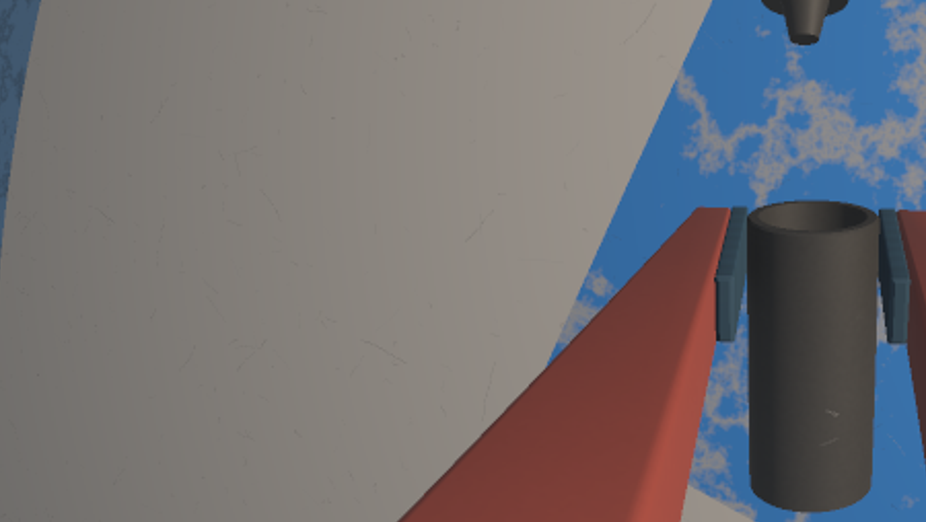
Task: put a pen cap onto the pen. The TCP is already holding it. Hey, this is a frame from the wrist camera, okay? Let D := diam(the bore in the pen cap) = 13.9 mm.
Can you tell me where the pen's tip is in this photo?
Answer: (804, 39)

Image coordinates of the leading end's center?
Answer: (813, 215)

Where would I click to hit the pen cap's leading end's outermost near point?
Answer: (813, 234)

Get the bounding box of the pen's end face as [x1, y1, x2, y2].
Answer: [789, 33, 818, 45]

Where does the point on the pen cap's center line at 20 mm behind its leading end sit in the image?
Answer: (811, 359)

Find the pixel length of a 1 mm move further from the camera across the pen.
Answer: 2.9

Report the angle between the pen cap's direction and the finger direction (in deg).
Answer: 84

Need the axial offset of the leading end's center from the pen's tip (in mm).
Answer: 24.7

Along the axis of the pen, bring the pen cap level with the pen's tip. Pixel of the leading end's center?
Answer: (815, 37)

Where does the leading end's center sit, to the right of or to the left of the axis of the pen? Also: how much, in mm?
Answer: 1.6 mm right

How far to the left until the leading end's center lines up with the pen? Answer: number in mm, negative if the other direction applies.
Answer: 1.6

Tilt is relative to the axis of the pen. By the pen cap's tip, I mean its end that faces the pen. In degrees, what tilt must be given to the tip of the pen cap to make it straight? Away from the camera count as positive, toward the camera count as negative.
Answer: +28°

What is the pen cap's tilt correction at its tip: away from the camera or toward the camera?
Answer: The tip needs 28° away from the camera.
